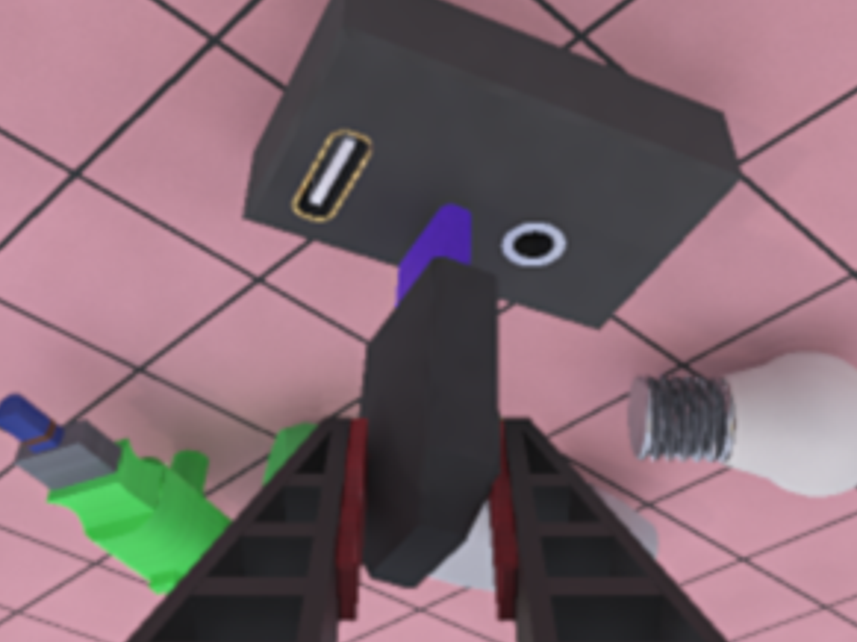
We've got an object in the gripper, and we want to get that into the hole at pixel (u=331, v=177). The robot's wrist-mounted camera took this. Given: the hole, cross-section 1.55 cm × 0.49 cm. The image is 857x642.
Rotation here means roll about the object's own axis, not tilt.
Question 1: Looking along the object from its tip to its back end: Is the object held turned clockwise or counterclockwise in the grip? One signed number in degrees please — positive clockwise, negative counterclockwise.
-27
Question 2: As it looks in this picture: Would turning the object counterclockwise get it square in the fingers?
yes
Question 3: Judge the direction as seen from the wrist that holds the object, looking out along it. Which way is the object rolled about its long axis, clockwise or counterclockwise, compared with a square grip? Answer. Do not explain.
clockwise
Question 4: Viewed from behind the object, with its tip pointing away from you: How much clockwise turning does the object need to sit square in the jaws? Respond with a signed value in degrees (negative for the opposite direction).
-27
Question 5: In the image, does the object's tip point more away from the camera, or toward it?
away
